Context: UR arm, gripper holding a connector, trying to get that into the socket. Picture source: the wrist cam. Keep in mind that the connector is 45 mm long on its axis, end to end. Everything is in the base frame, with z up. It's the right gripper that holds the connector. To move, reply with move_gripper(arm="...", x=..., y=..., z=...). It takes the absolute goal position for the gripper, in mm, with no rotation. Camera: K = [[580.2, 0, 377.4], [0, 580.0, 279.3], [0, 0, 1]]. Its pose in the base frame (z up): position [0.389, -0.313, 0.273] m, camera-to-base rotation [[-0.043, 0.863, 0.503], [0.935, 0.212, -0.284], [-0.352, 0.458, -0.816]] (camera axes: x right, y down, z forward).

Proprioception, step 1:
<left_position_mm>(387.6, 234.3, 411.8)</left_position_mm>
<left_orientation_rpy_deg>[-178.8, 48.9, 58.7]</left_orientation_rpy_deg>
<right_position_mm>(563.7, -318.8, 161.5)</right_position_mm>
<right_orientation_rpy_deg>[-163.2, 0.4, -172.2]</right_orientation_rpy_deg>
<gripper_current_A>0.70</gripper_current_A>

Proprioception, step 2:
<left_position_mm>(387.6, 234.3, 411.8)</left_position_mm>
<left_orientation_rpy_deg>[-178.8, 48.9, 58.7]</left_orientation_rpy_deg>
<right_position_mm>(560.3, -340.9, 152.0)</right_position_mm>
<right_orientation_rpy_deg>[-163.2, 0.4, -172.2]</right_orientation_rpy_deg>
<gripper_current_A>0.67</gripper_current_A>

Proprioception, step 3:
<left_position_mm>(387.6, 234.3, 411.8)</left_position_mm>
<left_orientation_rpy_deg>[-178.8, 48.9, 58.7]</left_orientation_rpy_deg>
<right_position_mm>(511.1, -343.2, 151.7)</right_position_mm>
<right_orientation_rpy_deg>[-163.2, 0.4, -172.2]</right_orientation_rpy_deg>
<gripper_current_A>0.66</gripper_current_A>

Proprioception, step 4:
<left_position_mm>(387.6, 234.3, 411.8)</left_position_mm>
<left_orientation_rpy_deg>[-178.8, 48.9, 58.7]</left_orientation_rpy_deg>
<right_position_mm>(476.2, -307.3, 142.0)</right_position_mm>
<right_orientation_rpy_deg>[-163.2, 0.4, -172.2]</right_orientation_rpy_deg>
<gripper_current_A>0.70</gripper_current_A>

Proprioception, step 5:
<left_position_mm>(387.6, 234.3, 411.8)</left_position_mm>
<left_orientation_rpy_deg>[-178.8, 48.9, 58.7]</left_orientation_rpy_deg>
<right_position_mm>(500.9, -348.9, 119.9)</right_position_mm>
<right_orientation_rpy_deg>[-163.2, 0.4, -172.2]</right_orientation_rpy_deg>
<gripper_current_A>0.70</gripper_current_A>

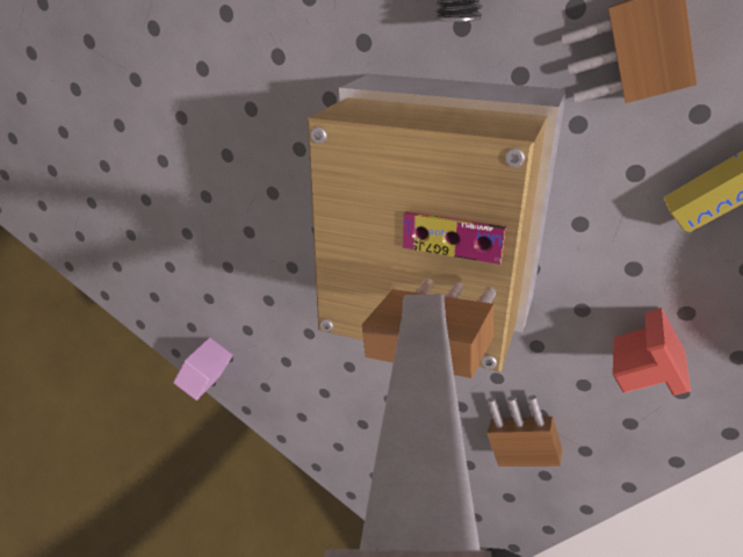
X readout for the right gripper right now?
500.9
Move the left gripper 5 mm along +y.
move_gripper(arm="left", x=387.6, y=239.3, z=411.8)
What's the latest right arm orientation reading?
[-163.2, 0.4, -172.2]
